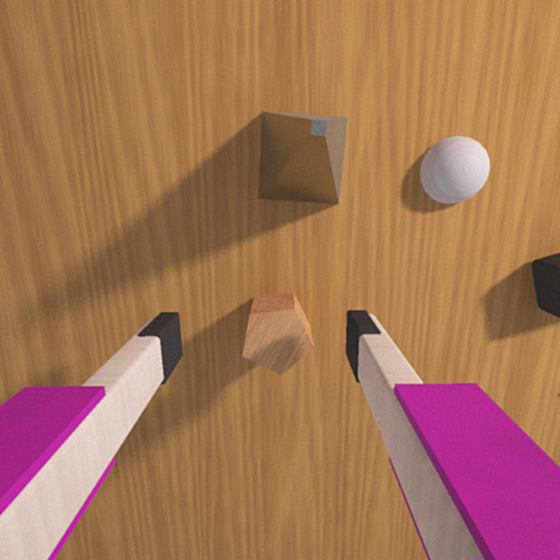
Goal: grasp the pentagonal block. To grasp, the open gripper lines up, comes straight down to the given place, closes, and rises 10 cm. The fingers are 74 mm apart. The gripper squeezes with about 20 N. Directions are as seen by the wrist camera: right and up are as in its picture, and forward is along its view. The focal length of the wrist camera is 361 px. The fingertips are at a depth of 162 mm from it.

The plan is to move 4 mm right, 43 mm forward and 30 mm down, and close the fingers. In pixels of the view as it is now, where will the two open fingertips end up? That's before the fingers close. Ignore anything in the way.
[209, 376] and [339, 375]

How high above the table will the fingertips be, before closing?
18 mm

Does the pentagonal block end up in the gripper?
No

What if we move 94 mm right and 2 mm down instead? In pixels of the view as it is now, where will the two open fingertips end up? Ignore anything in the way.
[389, 338] and [555, 337]

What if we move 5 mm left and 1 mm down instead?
[170, 337] and [335, 335]
